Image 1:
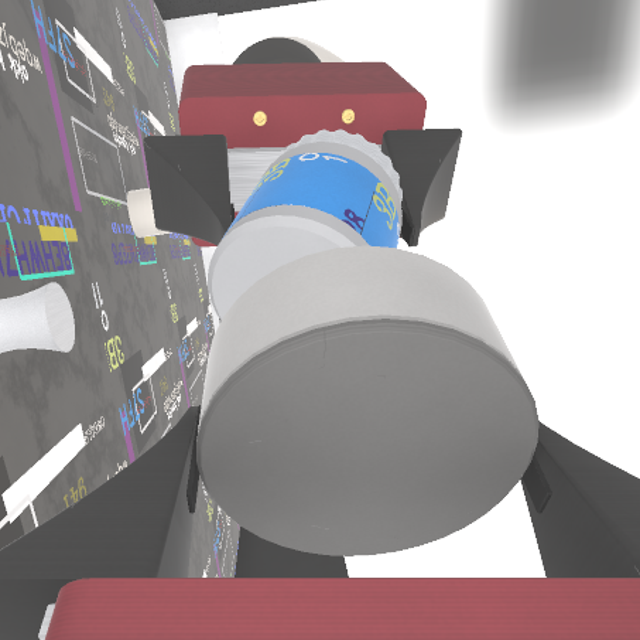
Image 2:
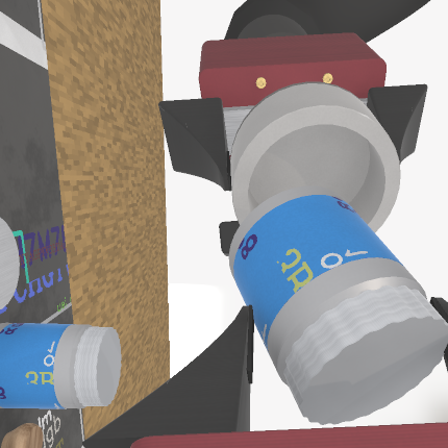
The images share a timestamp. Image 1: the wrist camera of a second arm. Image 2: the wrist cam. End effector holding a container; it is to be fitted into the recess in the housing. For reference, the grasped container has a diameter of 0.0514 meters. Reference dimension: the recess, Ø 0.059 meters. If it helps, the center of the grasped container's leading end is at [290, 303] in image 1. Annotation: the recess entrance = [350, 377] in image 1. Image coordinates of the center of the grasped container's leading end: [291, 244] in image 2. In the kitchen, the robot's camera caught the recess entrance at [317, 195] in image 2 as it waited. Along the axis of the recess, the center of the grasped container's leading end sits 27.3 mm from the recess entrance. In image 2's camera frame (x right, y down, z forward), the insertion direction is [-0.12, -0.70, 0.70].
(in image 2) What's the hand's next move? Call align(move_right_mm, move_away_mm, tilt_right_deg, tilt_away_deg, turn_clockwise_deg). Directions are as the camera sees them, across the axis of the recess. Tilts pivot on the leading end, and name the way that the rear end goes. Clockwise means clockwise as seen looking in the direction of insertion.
align(15.2, -0.6, -14, -8, 0)
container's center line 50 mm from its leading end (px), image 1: [326, 219]
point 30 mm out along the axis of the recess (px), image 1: [339, 311]
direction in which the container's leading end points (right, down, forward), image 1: [-0.26, 0.70, -0.66]
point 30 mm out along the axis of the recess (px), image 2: [331, 235]
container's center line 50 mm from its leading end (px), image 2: [354, 340]
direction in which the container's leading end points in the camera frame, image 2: [-0.38, -0.69, 0.61]
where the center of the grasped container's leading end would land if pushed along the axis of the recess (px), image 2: [283, 207]
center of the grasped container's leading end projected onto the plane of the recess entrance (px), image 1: [293, 363]
